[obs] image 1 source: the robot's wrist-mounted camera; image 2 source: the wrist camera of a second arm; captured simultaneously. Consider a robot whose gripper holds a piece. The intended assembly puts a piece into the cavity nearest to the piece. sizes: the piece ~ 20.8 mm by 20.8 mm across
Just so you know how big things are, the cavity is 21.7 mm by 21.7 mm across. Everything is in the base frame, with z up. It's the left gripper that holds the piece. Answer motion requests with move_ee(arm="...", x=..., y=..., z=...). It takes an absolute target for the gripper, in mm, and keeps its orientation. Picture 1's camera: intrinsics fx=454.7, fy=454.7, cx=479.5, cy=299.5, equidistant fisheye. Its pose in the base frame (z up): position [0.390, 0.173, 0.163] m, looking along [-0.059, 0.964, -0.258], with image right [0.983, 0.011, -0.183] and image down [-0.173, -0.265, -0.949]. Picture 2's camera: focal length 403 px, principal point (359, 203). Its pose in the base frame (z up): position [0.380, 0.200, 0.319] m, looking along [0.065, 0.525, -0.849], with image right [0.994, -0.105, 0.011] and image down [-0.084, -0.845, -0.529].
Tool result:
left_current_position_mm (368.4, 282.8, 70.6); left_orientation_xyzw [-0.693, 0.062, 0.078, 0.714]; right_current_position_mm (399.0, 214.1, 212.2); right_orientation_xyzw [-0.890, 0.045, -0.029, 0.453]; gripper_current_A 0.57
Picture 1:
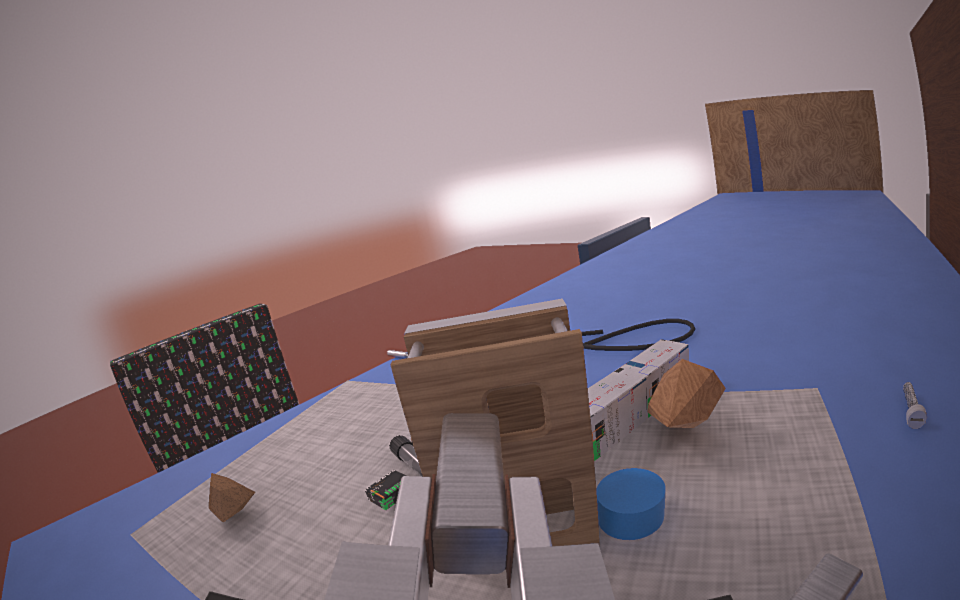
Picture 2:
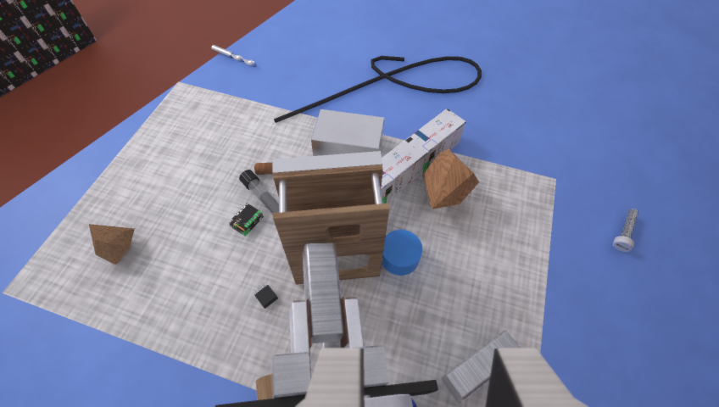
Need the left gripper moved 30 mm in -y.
move_ee(arm="left", x=368.4, y=252.8, z=70.6)
